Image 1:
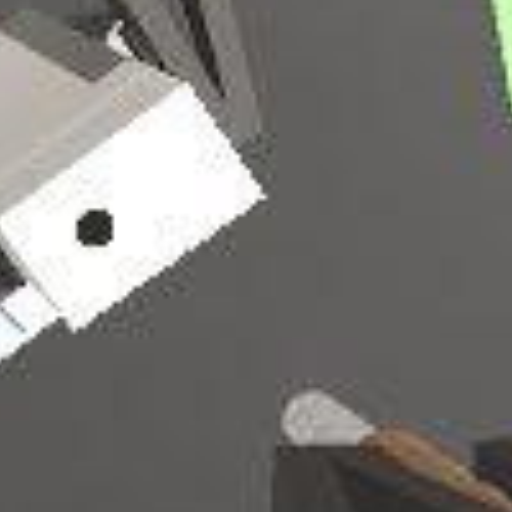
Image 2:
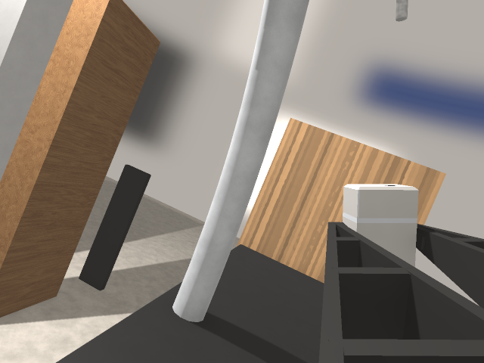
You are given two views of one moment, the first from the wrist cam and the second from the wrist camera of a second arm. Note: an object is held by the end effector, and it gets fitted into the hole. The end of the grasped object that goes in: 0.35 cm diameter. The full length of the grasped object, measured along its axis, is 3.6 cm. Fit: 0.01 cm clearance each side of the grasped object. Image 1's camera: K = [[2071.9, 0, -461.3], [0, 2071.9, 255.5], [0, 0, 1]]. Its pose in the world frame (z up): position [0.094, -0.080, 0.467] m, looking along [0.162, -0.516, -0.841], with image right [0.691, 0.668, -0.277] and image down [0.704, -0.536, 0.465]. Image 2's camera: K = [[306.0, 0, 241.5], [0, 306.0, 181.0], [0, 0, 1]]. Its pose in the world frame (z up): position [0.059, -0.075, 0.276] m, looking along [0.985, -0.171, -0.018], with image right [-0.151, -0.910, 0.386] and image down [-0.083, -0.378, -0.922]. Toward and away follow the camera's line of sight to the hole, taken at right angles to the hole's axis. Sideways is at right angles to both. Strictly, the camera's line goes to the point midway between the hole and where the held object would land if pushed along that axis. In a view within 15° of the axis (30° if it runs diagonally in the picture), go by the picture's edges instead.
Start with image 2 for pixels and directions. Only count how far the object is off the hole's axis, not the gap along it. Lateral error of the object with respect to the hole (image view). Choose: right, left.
Right

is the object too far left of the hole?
no

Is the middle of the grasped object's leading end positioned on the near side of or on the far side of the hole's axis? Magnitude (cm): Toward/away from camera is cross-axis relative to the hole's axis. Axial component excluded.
Near side, 0.05 cm
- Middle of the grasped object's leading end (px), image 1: x=310, y=418
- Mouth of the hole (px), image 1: x=94, y=228
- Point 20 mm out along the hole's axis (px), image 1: x=160, y=282
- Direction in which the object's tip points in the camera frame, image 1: [0.00, -0.19, 0.98]
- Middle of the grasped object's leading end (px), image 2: x=401, y=19
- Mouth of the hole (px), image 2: x=390, y=185
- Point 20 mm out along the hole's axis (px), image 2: x=392, y=128
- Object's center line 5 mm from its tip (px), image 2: x=402, y=3
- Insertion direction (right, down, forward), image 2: [-0.01, 1.00, 0.07]
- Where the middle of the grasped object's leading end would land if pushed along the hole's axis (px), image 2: x=394, y=185
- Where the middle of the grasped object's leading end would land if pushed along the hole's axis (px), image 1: x=79, y=225
